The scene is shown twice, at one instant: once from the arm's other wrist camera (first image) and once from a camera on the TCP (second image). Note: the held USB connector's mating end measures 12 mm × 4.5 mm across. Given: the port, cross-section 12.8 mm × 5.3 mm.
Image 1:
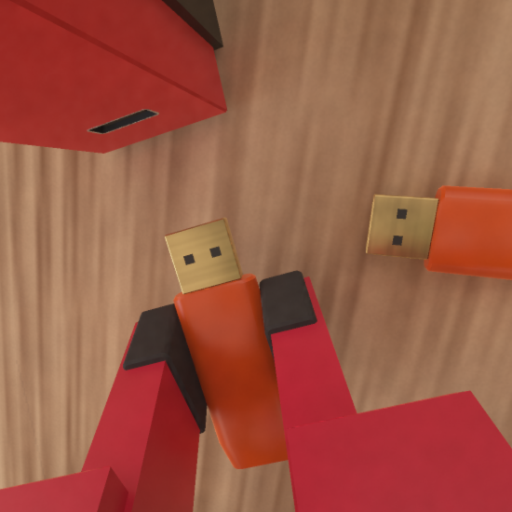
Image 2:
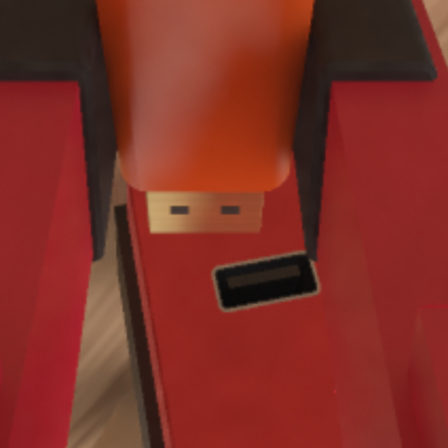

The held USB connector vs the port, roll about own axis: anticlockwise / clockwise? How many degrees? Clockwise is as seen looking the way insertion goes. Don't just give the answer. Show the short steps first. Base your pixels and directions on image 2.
Across its tip, its midline runs from x=150, y=214 to x=259, y=214
Matched to the port, that would run from x=151, y=225 to x=257, y=204
So it's rolled about 12° clockwise
Answer: Clockwise, 12 degrees
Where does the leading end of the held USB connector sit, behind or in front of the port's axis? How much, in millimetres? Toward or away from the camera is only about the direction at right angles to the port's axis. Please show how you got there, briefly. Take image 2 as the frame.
Image 2: tip at x=204, y=214, port at x=266, y=280
Image 1: tip at x=195, y=226, port at x=123, y=122
Let g be the gap along the axis, d the offset away from image 2's camera, and s the offset to the right in image 2
s ≈ -8.5 mm
In image 2 it looks 4.8 mm out along the axis: 0.39 g + 0.92 d + 0.08 s = 4.8
In image 1 it looks 20.4 mm out along the axis: 0.97 g + 0.25 d + 0.03 s = 20.4
Solving: g = 22.2 mm, d = -3.4 mm
Answer: In front, 3.4 mm
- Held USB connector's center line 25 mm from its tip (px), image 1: x=232, y=345
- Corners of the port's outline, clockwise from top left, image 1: x=87, y=130, x=145, y=109, x=158, y=113, x=103, y=133
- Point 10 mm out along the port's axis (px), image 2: x=273, y=247
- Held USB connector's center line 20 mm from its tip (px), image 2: x=204, y=118
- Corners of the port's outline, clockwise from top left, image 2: x=213, y=270, x=307, y=252, x=318, y=291, x=222, y=310
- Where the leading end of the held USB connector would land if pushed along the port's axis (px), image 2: x=196, y=292
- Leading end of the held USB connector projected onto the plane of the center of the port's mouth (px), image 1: x=165, y=106
